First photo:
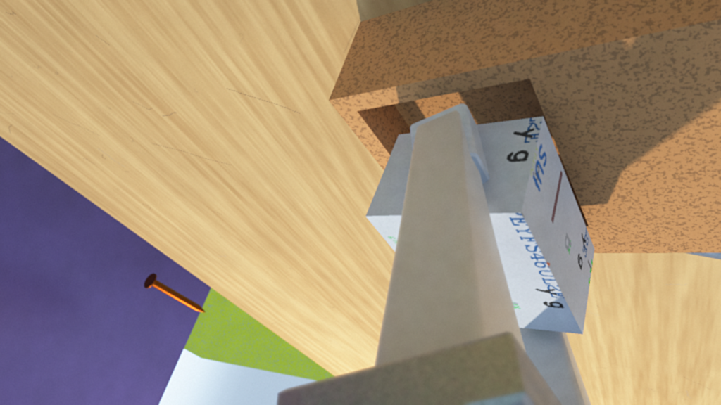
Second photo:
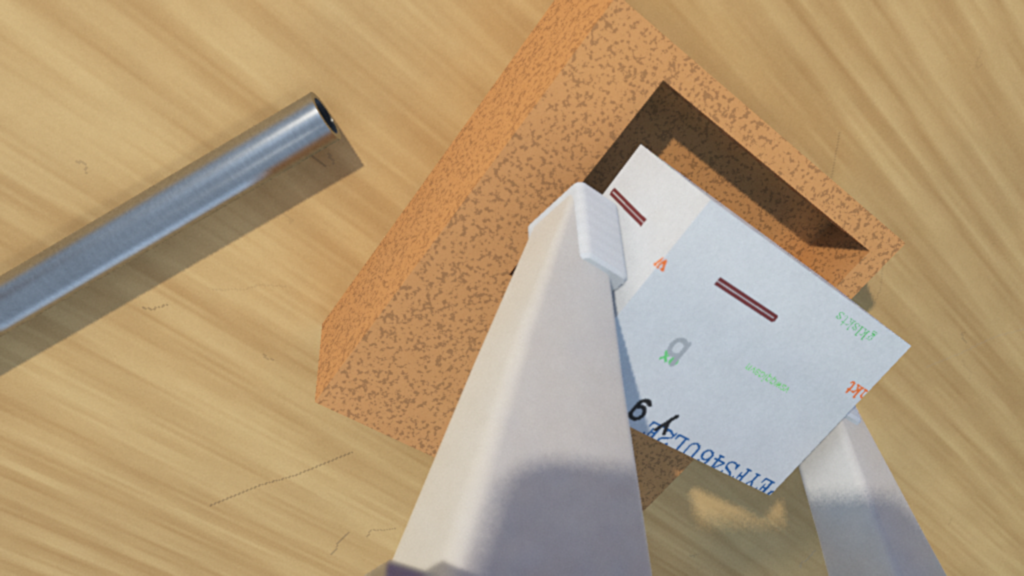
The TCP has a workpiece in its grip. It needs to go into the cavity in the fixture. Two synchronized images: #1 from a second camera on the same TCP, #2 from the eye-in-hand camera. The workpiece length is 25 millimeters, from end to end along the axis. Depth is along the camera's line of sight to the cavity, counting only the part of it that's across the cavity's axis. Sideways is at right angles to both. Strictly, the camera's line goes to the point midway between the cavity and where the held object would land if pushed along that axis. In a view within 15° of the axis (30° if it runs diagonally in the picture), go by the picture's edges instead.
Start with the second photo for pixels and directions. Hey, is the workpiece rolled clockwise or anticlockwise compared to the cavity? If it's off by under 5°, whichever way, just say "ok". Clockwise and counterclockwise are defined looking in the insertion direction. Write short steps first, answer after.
Across its leading end, its midline runs from (618,364) to (739,217)
Matched to the cavity, that would run from (617,364) to (740,217)
So it's rolled about 1° anticlockwise
=> ok
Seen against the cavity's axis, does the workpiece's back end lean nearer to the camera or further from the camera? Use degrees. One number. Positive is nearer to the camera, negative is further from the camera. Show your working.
If it were straight, the workpiece would be seen about 36° from end-on
It's seen about 39° from end-on
Its back end leans 39 - 36 = 3° further from the camera, so its leading end points nearer to the camera
=> -3
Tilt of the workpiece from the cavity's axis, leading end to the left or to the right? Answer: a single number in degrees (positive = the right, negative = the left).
-3
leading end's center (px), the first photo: (500,194)
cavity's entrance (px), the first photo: (479,171)
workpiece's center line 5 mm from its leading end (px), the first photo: (496,209)
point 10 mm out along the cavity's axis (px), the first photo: (472,203)
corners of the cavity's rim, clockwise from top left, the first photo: (357,111), (529,78), (588,226), (446,230)
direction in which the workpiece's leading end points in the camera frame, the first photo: [0.33, -0.80, 0.50]
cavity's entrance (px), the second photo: (696,262)
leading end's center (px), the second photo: (677,293)
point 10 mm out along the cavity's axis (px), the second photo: (717,286)
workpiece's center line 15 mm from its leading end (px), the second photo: (714,334)
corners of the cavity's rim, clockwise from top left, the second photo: (663,80), (869,251), (722,404), (508,274)
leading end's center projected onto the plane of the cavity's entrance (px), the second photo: (666,278)
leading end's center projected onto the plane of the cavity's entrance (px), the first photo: (503,175)
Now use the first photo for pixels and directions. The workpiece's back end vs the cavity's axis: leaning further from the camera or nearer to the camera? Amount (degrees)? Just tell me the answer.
2° nearer
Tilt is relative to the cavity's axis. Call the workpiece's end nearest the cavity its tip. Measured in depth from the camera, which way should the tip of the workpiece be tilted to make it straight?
Toward the camera
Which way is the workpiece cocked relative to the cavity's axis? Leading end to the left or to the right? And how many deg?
4° right
